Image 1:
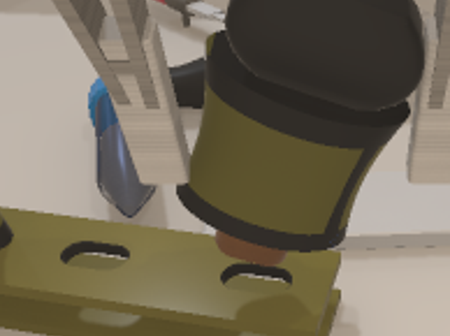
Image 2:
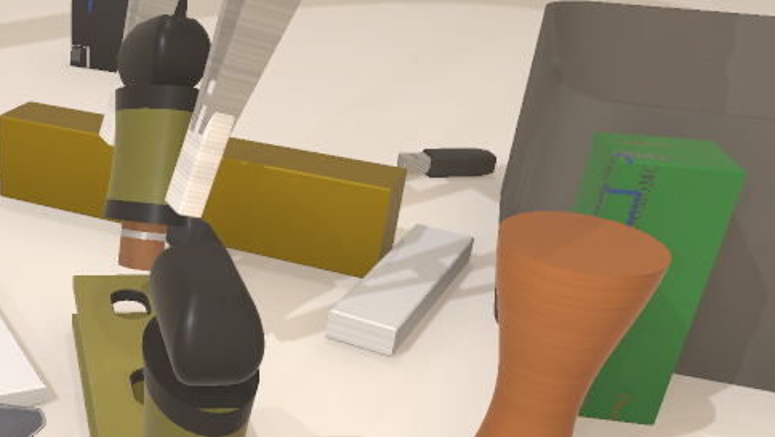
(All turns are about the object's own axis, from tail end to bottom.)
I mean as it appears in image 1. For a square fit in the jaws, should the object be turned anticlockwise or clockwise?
Anticlockwise
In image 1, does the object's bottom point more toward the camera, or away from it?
Away
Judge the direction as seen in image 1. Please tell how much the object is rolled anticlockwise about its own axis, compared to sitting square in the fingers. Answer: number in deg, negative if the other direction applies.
-3
